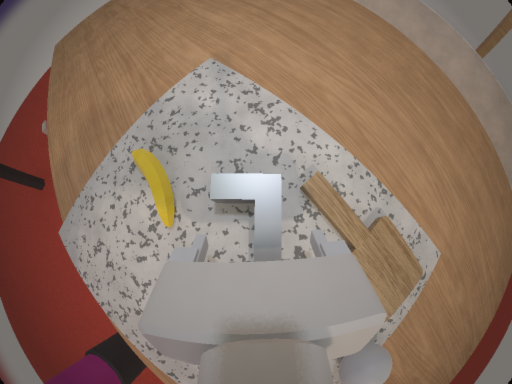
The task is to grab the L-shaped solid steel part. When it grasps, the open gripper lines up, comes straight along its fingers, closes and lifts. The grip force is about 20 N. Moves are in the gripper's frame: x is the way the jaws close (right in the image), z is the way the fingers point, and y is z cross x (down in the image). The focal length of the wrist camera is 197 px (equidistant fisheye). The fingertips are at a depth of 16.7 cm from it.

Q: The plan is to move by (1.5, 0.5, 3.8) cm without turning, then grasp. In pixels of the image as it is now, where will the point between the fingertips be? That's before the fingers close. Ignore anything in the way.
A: (272, 220)

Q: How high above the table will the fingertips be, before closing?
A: 1.3 cm

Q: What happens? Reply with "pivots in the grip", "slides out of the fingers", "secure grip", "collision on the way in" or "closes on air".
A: secure grip

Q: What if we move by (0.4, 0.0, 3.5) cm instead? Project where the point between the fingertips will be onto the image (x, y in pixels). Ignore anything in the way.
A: (262, 218)

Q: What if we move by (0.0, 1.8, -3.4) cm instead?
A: (260, 282)

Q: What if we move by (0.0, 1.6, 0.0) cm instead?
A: (259, 253)

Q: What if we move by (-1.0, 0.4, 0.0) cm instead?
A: (248, 244)
